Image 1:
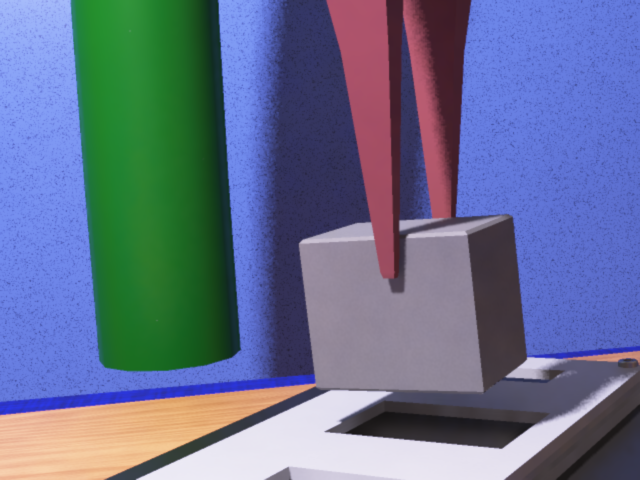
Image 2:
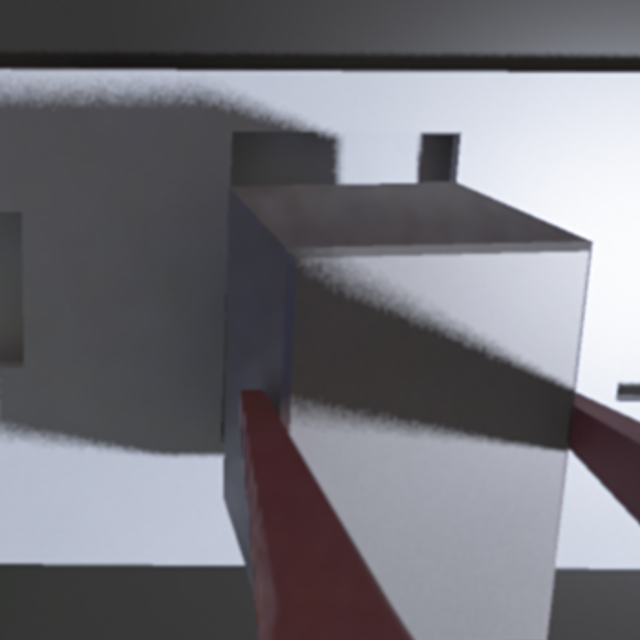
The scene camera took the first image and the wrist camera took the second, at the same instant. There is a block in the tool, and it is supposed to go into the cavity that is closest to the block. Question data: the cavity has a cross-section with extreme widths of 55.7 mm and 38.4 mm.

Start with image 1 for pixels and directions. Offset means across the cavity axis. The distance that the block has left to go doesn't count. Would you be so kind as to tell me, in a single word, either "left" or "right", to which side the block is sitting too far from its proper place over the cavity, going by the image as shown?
left
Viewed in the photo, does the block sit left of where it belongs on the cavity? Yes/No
Yes
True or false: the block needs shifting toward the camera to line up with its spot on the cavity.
True
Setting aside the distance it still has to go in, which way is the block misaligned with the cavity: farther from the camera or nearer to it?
Farther
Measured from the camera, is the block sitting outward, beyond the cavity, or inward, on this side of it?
Outward
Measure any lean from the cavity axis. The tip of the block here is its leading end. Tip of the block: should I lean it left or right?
Left.
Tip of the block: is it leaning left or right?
Right.
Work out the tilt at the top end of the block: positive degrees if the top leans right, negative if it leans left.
-2.7°
